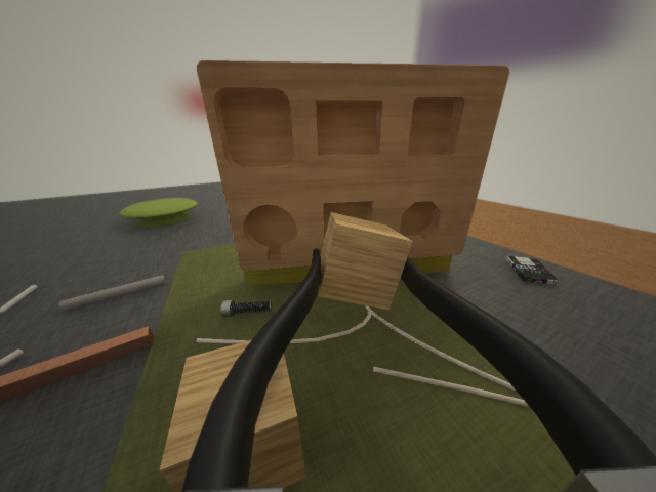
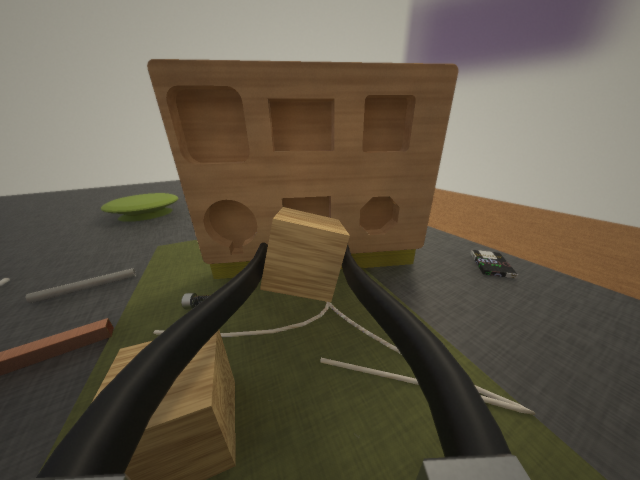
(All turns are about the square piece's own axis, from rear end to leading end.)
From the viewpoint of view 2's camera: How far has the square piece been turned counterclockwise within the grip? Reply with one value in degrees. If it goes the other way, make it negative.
-15
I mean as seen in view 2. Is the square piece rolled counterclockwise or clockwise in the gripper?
Clockwise
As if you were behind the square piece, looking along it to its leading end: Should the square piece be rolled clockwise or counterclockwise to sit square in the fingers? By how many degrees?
Counterclockwise, 15°
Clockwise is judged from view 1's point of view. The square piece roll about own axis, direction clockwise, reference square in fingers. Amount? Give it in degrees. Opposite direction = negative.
15
